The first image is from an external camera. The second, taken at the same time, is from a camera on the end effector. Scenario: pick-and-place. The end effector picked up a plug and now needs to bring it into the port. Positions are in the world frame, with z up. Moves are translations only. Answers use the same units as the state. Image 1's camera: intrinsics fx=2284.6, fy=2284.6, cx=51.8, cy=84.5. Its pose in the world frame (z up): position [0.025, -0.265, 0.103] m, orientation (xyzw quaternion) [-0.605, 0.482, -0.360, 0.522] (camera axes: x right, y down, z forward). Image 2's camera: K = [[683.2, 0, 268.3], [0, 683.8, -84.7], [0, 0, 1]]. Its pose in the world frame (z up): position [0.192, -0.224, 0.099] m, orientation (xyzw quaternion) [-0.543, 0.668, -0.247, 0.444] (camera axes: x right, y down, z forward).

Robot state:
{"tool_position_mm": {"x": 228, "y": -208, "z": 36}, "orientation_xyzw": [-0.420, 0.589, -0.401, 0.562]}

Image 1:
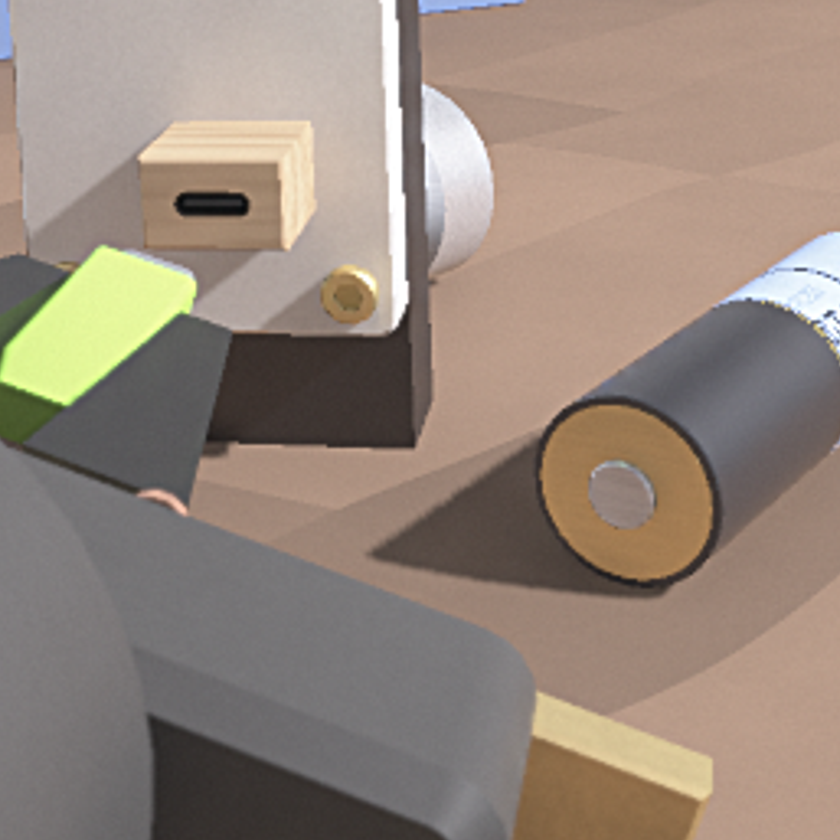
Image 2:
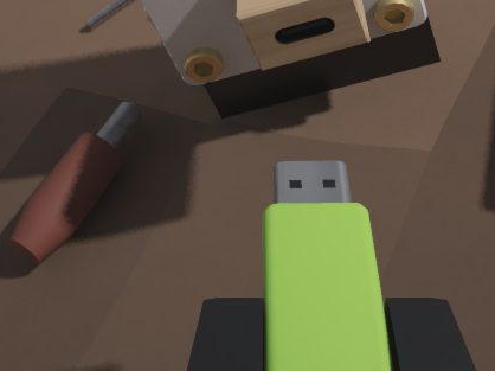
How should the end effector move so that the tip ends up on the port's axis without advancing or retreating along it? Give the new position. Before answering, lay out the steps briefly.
Now at {"x": 228, "y": -208, "z": 36}
Move by {"x": 0, "y": -1, "z": 1}
x: 228 + 0 = 228
y: -208 - 1 = -209
z: 36 + 1 = 37
Answer: {"x": 228, "y": -209, "z": 37}
